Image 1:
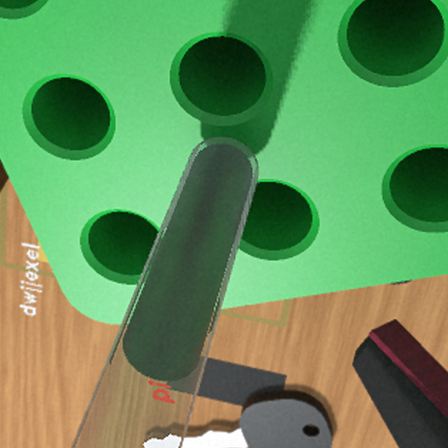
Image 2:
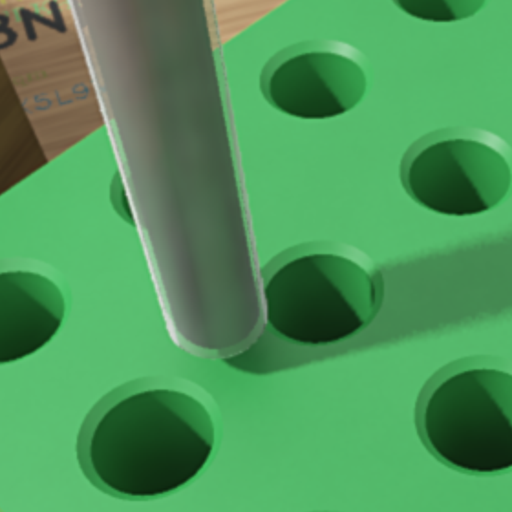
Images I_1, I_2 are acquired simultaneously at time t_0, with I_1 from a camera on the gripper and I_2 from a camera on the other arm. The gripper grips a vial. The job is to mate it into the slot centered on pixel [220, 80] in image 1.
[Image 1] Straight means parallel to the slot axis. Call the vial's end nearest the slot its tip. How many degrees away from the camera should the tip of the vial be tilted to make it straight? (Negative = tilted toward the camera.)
-2.7°
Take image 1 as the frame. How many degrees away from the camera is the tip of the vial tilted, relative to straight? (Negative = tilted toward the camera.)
2.7°
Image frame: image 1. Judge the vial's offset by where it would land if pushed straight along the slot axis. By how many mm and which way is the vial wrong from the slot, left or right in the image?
4 mm right
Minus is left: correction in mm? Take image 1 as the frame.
-4 mm
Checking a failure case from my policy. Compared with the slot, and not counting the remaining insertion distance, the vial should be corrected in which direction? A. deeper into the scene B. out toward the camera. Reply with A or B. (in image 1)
B
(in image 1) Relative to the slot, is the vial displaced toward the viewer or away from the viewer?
Away from the viewer
